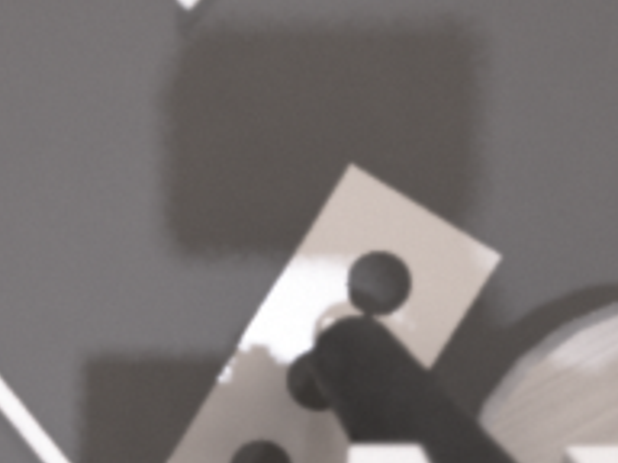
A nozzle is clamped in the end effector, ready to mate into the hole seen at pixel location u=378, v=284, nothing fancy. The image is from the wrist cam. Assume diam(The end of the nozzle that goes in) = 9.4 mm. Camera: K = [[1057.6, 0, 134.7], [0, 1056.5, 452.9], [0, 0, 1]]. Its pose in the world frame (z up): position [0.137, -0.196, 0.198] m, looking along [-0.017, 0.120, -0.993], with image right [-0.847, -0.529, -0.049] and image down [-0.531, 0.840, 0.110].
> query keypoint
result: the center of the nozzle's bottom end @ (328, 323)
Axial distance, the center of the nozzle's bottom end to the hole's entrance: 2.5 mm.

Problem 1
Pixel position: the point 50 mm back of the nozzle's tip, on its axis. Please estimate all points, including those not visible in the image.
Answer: (400, 420)
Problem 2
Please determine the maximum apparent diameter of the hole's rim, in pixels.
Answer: 68 px
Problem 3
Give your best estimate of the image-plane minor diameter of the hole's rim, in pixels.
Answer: 66 px
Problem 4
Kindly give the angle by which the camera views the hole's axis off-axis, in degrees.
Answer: 10°
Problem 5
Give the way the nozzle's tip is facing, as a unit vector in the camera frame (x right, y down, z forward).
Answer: [0.00, -0.35, 0.94]
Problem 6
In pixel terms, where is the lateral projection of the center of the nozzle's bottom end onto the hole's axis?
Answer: (381, 283)
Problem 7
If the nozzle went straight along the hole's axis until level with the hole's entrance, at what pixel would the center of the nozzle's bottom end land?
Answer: (326, 323)
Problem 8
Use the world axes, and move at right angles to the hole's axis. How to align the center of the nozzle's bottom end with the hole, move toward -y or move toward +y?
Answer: -y
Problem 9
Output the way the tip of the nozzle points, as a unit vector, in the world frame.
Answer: [0.17, -0.18, -0.97]
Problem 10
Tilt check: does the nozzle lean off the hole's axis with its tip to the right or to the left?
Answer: Left
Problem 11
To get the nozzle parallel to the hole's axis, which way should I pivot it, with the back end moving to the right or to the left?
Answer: Left
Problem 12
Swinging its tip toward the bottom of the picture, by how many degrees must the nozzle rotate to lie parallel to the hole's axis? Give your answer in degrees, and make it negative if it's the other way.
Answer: 14
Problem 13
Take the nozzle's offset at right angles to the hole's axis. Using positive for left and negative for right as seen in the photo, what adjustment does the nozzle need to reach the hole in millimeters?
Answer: -8 mm
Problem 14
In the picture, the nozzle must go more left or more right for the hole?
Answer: More right
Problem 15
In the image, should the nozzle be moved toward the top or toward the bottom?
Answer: Top
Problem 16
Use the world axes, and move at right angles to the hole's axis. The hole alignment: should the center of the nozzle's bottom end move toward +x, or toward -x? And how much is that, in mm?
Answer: -x, 4 mm
